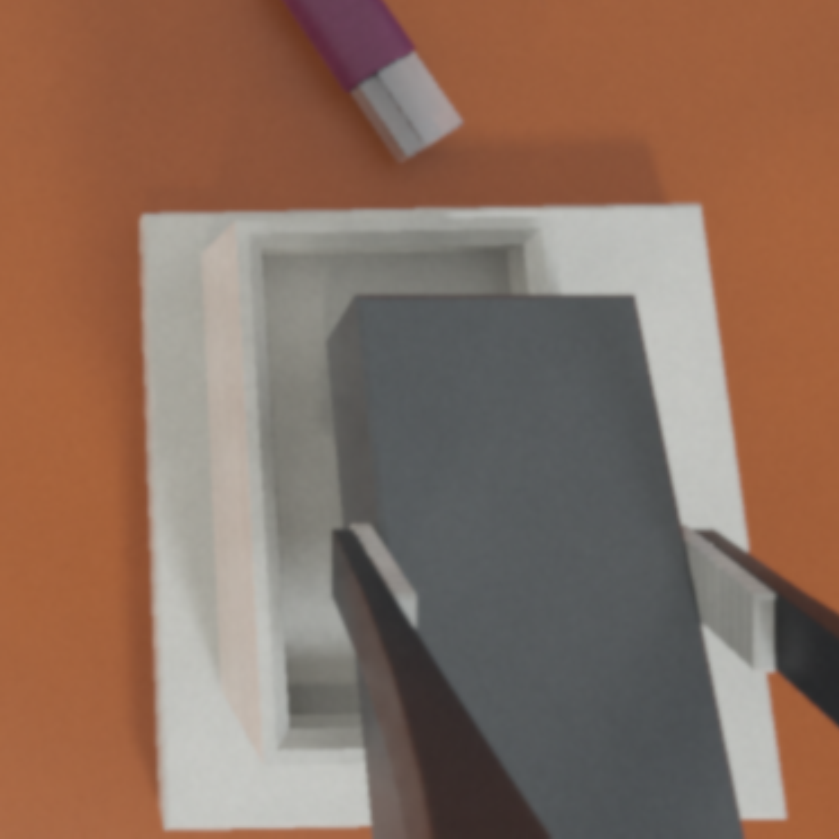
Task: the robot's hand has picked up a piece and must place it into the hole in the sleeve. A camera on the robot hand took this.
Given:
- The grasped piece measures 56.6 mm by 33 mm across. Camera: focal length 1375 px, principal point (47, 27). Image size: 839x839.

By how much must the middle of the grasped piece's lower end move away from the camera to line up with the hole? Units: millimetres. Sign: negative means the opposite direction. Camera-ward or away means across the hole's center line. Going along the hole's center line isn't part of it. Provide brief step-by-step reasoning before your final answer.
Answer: Leading end at (481, 572), hole at (415, 477)
Gap along the axis ≈ 6.5 mm
Pushed straight in, it lands at (466, 566)
Its miss has a component of 69.5 px away from the camera
Scale that way ≈ 8.04 px/mm
Offset = 69.5 / 8.04 = 8.6 mm
Answer: -8.6
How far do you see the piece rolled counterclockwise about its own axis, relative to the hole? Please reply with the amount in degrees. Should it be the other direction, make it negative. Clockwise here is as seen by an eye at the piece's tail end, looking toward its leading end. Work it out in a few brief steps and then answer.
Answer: Across its leading end, its midline runs from (451, 347) to (517, 834)
Matched to the hole, that would run from (447, 347) to (521, 834)
So it's rolled about 1° clockwise
Answer: -1
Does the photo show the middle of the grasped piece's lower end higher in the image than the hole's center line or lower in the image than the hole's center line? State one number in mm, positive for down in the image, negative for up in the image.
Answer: 8.5
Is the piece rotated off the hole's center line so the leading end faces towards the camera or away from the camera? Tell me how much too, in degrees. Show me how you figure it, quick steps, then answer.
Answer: Leading end at (481, 572)
20 mm back along its center line: (529, 550)
If it were straight, that would be at (537, 595)
The difference has a component of 14.4 px towards the camera
At about 9.5 px/mm, that's 14.4 / 9.5 = 1.5 mm
Its tail end leans asin(1.5 / 20) = 4° that way, so its leading end points away from the camera
Answer: 4 degrees away
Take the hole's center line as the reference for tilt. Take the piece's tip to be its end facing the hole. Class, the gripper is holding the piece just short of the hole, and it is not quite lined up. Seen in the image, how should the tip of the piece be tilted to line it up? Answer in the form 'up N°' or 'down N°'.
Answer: up 12°
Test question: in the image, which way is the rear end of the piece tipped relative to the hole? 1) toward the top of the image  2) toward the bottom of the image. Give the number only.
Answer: 1
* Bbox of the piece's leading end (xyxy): [330, 347, 658, 835]
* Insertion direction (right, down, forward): [0.00, 0.26, 0.97]
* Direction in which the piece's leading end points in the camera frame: [0.01, 0.47, 0.88]
